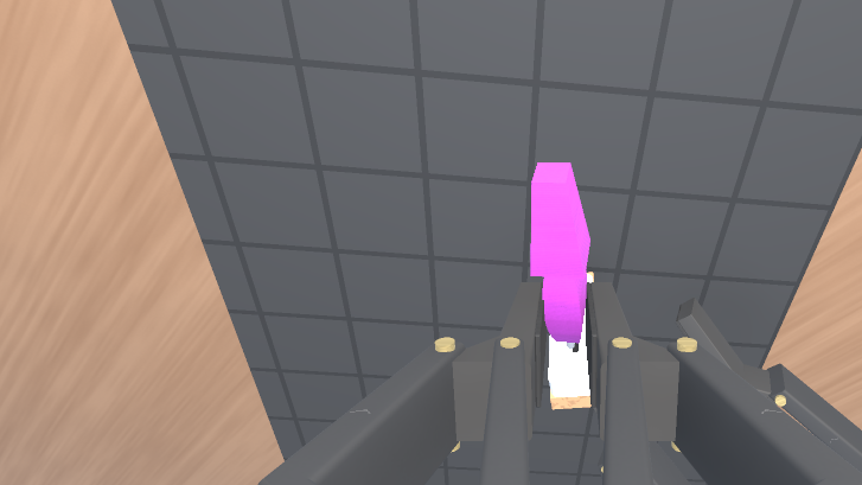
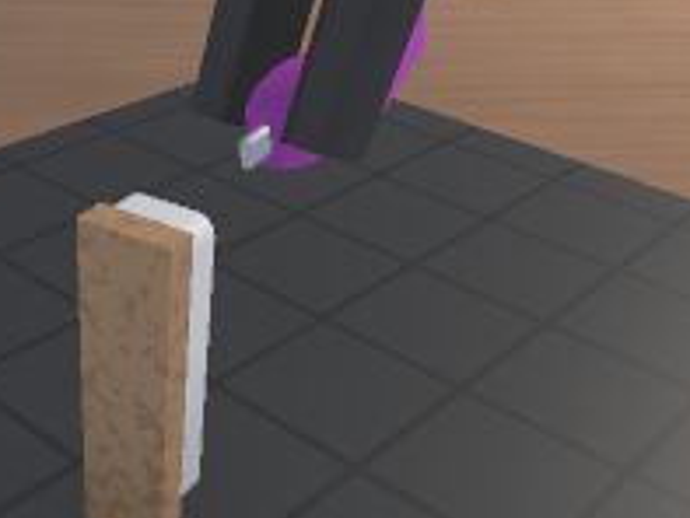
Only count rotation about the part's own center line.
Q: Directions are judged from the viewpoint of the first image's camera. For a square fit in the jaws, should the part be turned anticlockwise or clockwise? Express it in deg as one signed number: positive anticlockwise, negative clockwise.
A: +8
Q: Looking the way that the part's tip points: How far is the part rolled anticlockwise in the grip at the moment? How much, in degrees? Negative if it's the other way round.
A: -8
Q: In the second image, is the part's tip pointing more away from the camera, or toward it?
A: toward
